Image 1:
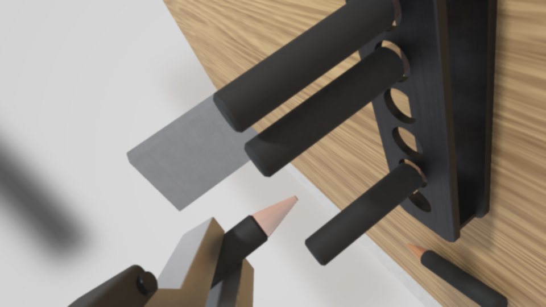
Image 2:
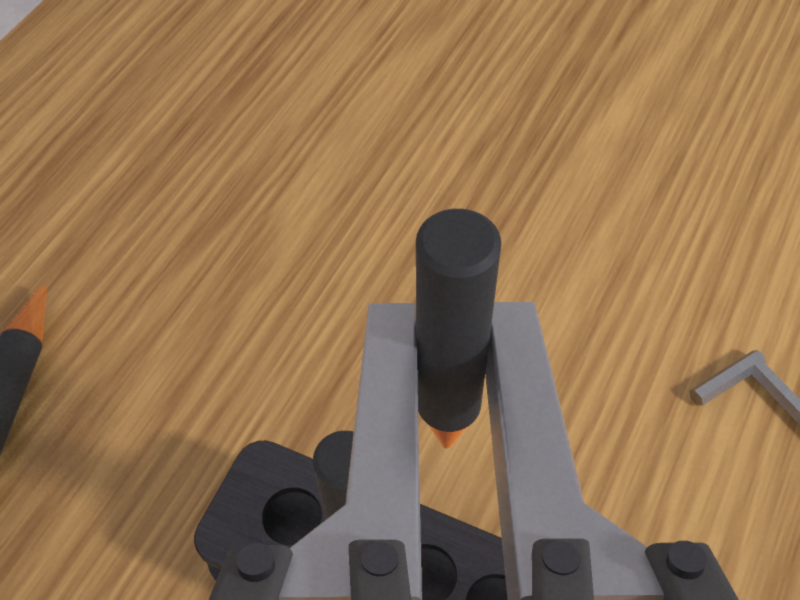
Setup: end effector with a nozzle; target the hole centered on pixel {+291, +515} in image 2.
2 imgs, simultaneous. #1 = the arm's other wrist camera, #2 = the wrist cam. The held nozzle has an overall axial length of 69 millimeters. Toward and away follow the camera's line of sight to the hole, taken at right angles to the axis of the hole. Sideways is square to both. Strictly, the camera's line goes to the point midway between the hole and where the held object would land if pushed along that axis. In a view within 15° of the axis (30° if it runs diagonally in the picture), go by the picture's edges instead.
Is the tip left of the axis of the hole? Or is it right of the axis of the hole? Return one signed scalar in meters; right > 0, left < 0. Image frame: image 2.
0.0351
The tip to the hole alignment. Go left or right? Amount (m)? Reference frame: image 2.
left, 0.0351 m
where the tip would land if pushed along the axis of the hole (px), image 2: [441, 518]
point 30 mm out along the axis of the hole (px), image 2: [276, 466]
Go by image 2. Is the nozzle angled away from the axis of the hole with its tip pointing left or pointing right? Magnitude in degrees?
0 degrees
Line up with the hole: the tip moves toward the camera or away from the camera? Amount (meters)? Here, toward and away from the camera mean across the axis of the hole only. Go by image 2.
away, 0.0059 m
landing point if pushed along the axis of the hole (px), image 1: [381, 132]
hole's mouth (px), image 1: [417, 199]
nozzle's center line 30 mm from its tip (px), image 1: [233, 246]
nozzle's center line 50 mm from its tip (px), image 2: [454, 311]
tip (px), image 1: [296, 197]
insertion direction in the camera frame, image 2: [0.02, 0.54, 0.84]
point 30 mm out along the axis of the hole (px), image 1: [365, 242]
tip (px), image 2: [446, 443]
